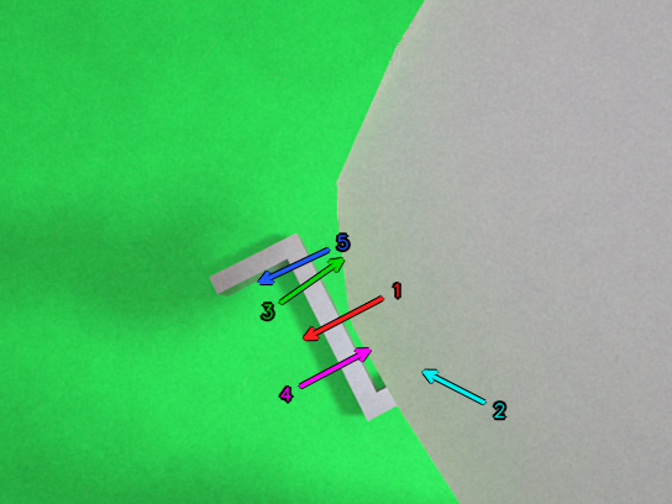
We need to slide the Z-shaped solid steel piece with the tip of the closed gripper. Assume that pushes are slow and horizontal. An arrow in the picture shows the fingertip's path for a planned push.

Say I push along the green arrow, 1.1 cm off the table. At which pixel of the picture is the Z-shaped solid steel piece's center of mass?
(332, 324)

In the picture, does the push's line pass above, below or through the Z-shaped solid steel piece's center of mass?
Above it

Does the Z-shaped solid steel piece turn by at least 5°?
Yes
